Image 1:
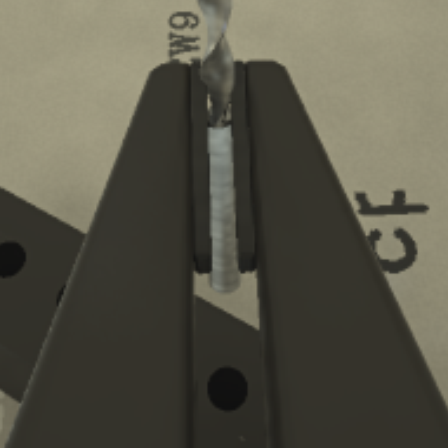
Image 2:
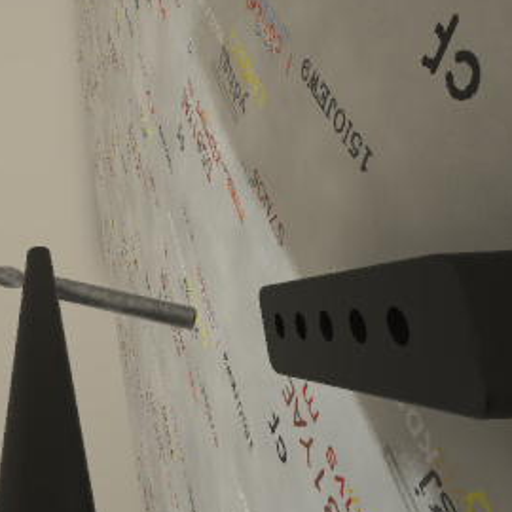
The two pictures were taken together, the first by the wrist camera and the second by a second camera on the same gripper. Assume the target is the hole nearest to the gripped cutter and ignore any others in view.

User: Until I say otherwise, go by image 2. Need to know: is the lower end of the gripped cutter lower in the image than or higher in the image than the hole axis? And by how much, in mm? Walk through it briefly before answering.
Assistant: Leading end at [195, 319], hole at [357, 326]
Gap along the axis ≈ 28.1 mm
Pushed straight in, it lands at [351, 312]
Its miss has a component of 14.3 px toward the top of the picture
Scale that way ≈ 6.03 px/mm
Offset = 14.3 / 6.03 = 2.4 mm
Answer: 2.4 mm higher
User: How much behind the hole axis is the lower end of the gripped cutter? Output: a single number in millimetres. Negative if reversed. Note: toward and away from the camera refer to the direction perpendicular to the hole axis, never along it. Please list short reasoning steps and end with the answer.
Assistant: Image 2: leading end at [195, 319], hole at [357, 326]
Image 1: leading end at [225, 282], hole at [227, 388]
Let g be the gap along the axis, d the offset away from image 2's camera, and s the offset downward in image 2
s ≈ -2.4 mm
In image 2 it looks 26.0 mm out along the axis: 0.91 g + 0.42 d = 26.0
In image 1 it looks 0.3 mm across the axis (right is positive): -0.87 d - 0.49 s = 0.3
Solving: g = 28.1 mm, d = 1.0 mm
Answer: 1.0
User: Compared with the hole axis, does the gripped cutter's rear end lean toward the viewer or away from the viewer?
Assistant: Away
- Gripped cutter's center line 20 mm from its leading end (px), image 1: [220, 159]
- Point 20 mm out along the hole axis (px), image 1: [225, 330]
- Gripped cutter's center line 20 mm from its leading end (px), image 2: [87, 295]
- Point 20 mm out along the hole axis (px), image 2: [243, 331]
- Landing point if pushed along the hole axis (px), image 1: [228, 369]
